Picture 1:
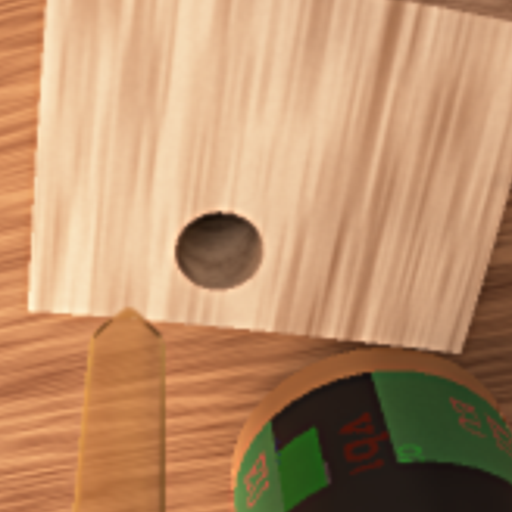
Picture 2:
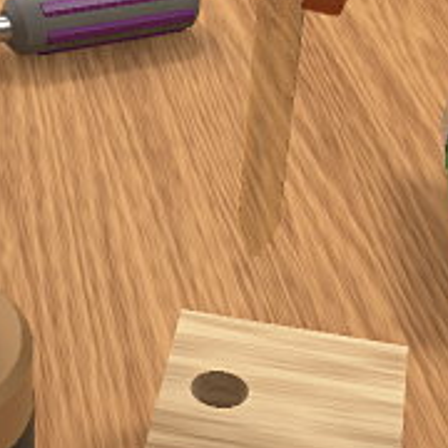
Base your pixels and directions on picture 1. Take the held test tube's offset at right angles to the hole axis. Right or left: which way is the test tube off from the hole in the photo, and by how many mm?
Left, 12.0 mm
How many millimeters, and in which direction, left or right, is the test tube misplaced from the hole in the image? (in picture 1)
12.0 mm, left
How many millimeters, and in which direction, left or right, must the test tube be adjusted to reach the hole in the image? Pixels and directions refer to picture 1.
12.0 mm, right
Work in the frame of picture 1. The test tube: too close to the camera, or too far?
Too close
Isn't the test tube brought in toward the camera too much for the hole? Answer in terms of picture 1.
Yes
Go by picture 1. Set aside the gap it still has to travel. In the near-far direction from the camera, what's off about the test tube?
It's too near the camera.
